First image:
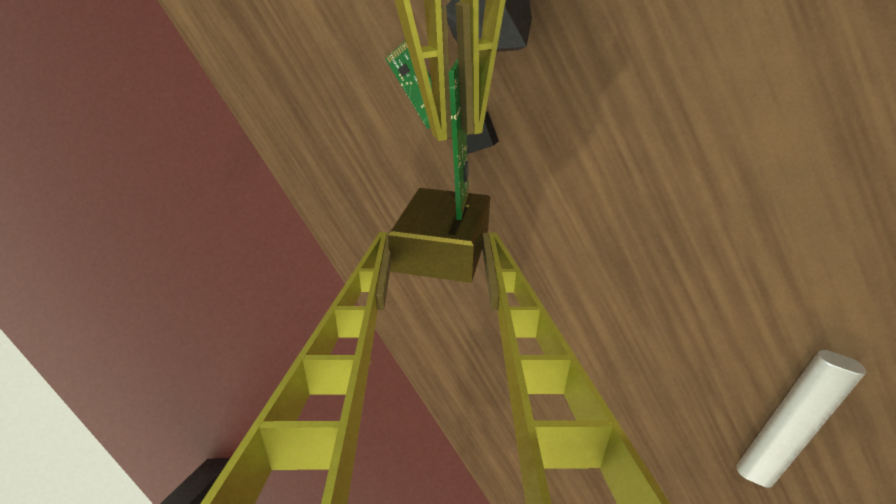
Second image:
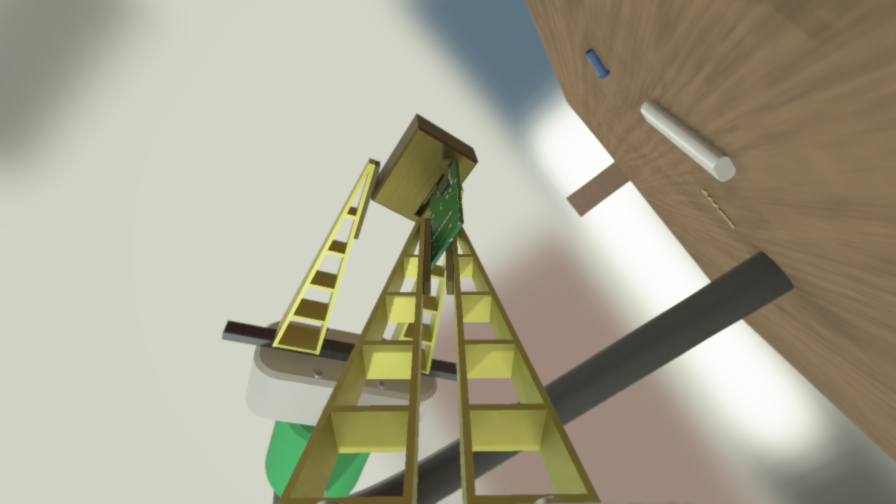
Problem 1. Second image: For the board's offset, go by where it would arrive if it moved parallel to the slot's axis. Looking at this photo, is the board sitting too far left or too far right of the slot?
It's sitting too far right.
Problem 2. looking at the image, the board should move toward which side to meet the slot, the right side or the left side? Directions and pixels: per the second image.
the left side
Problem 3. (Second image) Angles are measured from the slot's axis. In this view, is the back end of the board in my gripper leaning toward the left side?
Yes
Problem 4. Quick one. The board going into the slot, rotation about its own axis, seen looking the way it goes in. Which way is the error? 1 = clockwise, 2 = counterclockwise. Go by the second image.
2
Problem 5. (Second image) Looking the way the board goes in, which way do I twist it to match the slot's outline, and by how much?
Clockwise, 3°
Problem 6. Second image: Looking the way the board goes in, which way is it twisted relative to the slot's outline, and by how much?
Counterclockwise, 3°
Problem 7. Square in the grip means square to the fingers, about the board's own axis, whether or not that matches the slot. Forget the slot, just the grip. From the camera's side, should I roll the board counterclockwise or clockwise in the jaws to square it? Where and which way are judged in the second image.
counterclockwise
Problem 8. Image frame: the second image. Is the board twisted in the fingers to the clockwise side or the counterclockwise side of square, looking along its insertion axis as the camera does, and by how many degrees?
the clockwise side, 30 degrees
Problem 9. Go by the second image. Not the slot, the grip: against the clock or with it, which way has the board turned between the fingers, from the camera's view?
with
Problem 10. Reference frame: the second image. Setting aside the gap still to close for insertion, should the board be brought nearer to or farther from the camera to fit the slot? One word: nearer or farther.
farther
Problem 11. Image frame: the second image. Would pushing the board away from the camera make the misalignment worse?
No
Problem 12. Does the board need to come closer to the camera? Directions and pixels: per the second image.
No.
